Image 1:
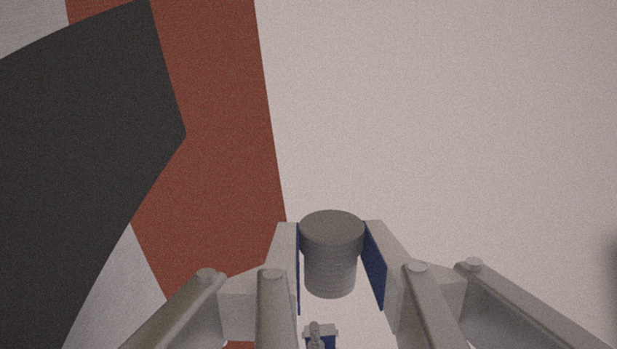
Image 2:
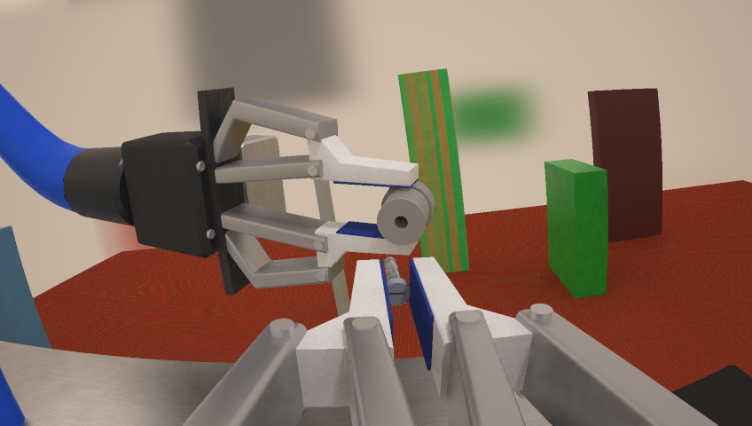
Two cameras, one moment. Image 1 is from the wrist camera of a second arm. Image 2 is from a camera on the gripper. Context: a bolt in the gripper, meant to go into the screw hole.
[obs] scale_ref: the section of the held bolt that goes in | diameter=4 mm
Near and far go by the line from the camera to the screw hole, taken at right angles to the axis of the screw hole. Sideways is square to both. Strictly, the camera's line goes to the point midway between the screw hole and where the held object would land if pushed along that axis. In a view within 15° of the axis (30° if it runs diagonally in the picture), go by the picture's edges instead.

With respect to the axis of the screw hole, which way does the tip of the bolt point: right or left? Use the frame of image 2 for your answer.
left
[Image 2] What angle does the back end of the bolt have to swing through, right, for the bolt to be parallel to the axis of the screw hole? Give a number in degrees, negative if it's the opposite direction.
-13
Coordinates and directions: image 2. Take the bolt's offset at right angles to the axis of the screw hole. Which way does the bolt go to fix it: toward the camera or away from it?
Toward the camera, 5 mm.
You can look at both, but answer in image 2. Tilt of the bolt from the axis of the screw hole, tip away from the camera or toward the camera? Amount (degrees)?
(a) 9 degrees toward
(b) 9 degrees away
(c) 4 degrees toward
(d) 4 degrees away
b
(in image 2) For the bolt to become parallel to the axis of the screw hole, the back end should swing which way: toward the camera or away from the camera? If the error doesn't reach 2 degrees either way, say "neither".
away
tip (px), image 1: [313, 325]
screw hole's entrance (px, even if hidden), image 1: [329, 282]
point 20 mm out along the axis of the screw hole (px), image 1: [328, 320]
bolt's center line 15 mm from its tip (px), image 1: [315, 340]
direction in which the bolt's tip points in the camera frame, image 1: [-0.06, -0.80, -0.60]
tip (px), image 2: [390, 262]
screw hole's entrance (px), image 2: [400, 222]
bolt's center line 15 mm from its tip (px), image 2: [394, 281]
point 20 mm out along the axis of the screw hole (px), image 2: [391, 243]
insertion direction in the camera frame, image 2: [0.21, -0.32, 0.92]
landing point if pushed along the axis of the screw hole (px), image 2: [400, 236]
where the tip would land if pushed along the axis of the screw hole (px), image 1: [314, 282]
